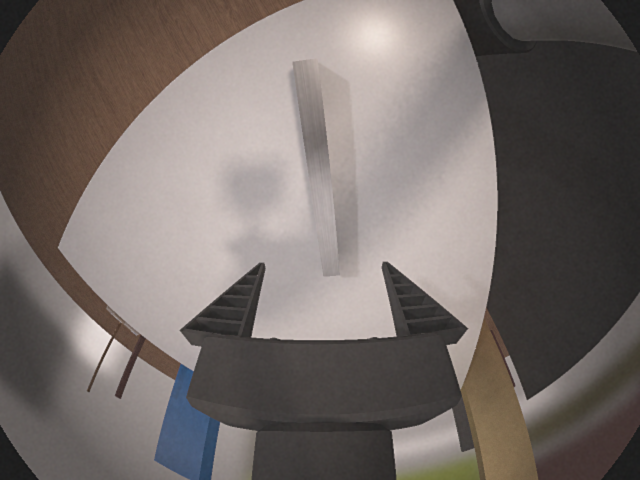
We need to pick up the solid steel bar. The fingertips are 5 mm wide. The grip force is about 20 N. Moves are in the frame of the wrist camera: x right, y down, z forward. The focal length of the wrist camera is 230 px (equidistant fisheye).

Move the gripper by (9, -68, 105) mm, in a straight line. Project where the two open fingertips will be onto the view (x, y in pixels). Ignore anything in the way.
(298, 188) and (362, 188)

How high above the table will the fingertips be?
6 mm

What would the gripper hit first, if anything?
Nothing

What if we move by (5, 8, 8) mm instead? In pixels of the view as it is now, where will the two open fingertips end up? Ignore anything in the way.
(276, 278) and (386, 276)

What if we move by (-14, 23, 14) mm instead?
(250, 297) and (354, 298)

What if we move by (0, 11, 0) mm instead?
(265, 284) and (381, 283)

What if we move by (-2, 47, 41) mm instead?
(276, 318) and (362, 318)

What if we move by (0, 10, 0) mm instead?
(265, 282) and (381, 281)

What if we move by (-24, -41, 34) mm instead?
(245, 204) and (336, 202)

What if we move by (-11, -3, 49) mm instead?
(266, 254) and (352, 254)

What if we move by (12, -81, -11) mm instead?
(285, 123) and (400, 125)
